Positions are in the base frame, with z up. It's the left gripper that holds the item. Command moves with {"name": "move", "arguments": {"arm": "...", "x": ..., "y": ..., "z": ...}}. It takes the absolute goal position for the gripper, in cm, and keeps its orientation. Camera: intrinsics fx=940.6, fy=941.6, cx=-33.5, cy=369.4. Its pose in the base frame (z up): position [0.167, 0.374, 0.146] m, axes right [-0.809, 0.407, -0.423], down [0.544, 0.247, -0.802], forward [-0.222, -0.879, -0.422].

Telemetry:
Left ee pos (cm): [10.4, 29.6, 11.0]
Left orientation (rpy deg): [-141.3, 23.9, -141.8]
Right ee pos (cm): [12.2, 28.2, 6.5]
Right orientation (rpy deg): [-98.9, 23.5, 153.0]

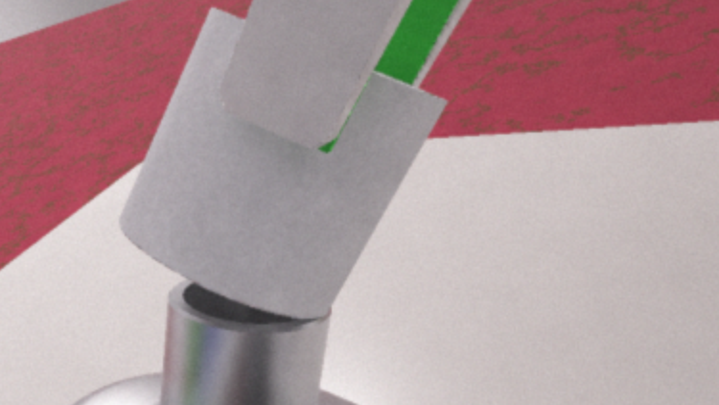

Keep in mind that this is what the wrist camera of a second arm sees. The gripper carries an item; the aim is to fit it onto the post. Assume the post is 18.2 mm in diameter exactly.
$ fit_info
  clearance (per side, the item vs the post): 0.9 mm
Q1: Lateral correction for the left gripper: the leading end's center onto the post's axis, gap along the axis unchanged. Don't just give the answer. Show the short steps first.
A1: Now at [10.4, 29.6, 11.0]
Move by [-0.4, 0.0, -0.2]
x: 10.4 - 0.4 = 10.0
y: 29.6 + 0.0 = 29.6
z: 11.0 - 0.2 = 10.8
So: {"name": "move", "arguments": {"arm": "left", "x": 10.0, "y": 29.6, "z": 10.8}}
